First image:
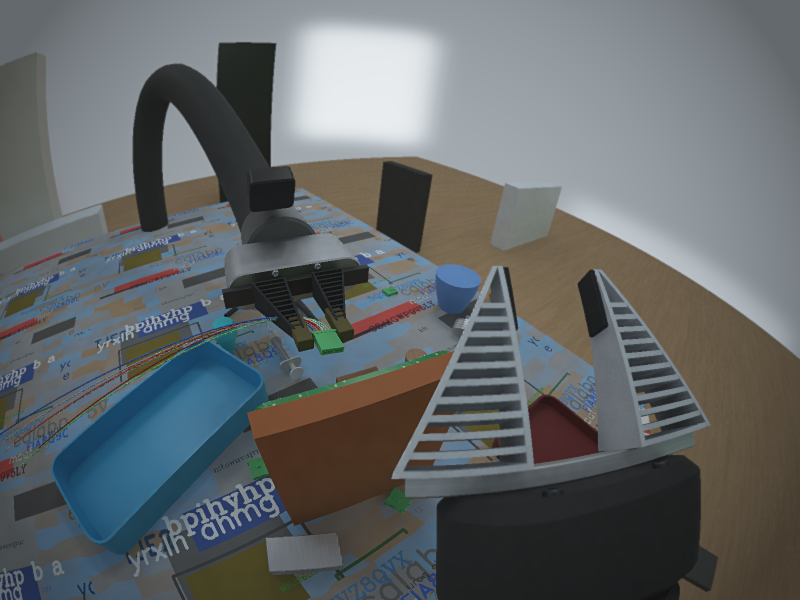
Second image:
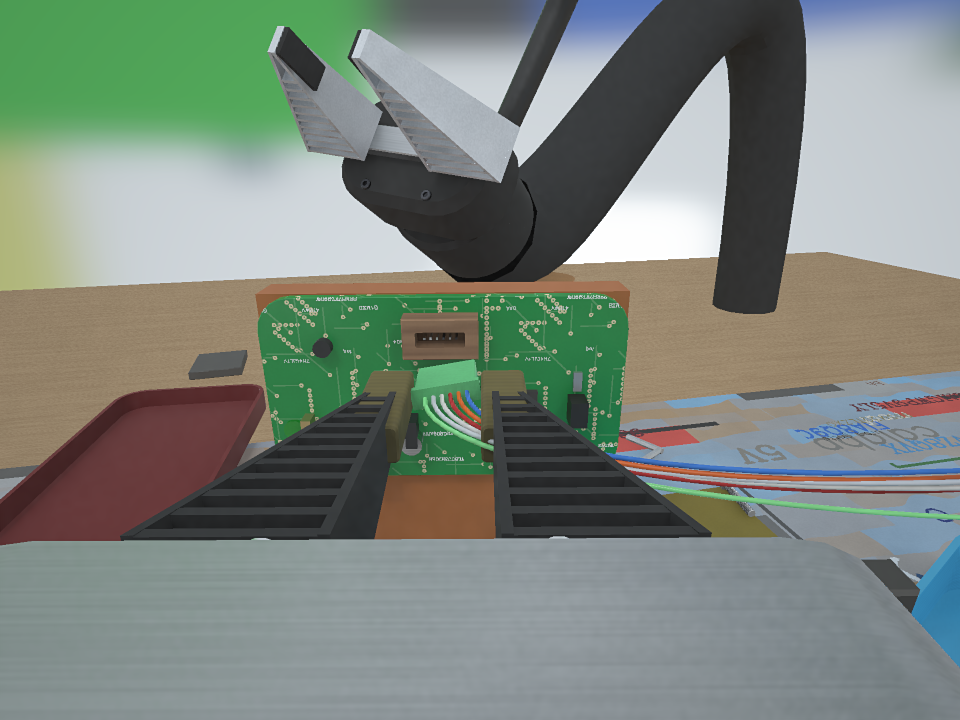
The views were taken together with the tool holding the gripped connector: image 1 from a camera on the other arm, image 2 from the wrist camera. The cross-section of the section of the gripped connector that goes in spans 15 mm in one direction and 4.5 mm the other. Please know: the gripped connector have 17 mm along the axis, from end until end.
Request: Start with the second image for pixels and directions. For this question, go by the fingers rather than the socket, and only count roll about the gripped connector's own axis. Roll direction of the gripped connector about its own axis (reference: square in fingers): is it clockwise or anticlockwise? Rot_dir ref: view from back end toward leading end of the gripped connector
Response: Anticlockwise

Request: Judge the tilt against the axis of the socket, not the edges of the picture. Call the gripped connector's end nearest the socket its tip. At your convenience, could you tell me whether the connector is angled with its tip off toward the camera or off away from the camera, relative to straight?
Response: Away

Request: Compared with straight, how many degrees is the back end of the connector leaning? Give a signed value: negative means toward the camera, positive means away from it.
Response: -3°

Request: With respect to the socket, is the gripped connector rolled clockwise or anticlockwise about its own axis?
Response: Anticlockwise

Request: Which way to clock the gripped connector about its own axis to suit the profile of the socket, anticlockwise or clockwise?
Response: Clockwise

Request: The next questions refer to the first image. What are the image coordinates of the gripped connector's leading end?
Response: (332, 351)

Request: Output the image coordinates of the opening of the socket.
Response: (355, 379)

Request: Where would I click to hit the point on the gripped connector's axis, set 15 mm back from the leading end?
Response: (324, 335)

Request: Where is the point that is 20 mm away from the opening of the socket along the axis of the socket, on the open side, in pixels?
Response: (342, 355)

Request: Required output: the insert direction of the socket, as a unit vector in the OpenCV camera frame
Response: [0.49, 0.54, -0.69]

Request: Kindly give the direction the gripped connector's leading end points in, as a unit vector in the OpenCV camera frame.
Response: [0.49, 0.57, -0.66]

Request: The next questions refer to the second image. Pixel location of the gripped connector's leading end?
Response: (448, 371)

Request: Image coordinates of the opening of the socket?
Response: (439, 340)

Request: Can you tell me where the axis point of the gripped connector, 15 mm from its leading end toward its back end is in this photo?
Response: (446, 392)

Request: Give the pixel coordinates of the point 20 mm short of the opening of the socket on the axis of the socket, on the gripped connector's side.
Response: (435, 363)

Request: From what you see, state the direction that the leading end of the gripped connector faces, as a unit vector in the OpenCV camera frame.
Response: [-0.02, -0.31, 0.95]

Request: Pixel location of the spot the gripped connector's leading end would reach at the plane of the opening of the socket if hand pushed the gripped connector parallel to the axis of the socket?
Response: (451, 340)

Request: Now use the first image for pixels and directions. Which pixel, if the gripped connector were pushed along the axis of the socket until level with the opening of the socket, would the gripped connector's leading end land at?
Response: (349, 381)

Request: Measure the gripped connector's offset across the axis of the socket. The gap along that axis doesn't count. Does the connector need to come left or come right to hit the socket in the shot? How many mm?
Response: Right, 3.5 mm

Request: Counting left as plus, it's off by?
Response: 3.5 mm
